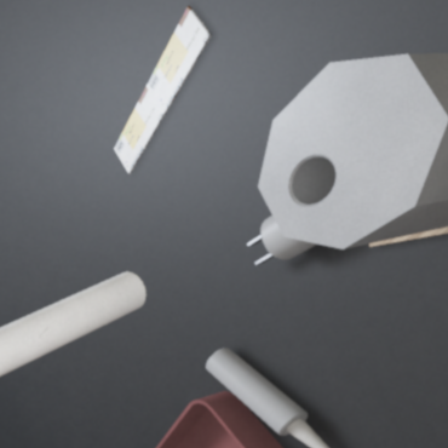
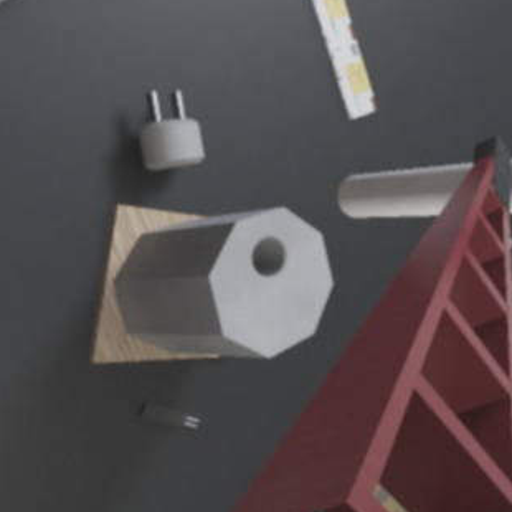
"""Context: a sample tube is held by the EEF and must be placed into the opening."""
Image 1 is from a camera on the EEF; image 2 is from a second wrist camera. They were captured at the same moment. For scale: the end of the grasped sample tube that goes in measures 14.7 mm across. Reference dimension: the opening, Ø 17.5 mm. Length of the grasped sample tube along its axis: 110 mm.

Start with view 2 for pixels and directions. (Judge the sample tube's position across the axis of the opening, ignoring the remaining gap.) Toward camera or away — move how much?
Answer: 24 mm away from the camera.
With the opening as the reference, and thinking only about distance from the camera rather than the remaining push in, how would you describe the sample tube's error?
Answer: Closer to the camera than the target
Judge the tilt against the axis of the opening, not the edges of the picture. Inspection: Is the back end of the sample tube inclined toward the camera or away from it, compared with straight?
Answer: The back end is inclined 11° toward the camera.
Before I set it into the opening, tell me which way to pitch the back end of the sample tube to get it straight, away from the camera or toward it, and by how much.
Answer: Away from the camera by 11°
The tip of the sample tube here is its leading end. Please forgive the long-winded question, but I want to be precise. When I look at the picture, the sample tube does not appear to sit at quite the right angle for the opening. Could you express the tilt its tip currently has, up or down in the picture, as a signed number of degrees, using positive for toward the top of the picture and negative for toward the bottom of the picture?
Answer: +3°
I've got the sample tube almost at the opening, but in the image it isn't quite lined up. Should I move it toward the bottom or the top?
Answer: bottom
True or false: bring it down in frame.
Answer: True
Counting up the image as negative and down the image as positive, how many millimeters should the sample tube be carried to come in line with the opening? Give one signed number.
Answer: +21 mm
